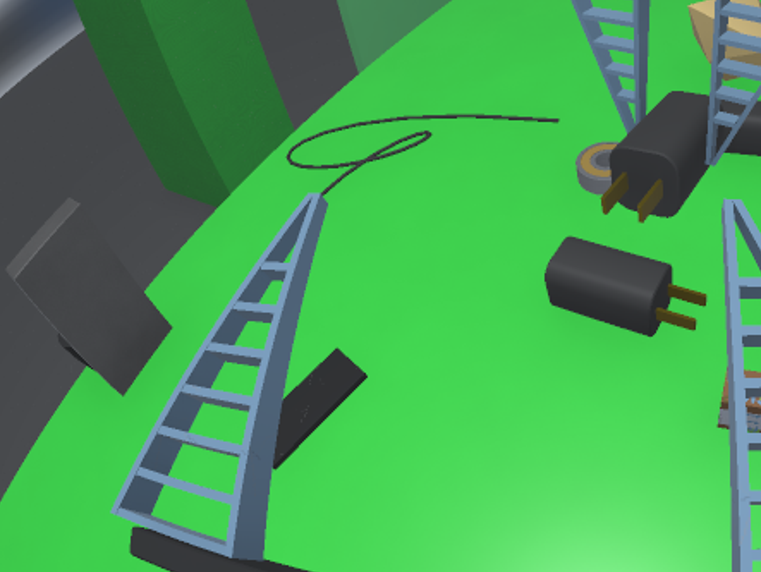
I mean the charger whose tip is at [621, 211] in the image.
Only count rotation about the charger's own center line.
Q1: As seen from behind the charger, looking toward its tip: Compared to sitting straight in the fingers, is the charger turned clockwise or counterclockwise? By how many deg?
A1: clockwise, 5°
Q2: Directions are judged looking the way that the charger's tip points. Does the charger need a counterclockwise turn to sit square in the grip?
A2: yes
